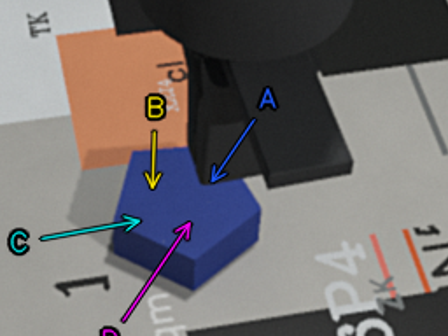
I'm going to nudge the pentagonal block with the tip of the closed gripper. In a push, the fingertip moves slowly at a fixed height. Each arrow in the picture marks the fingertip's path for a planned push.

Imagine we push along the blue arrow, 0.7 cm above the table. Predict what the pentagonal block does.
It slides along with almost no turn.
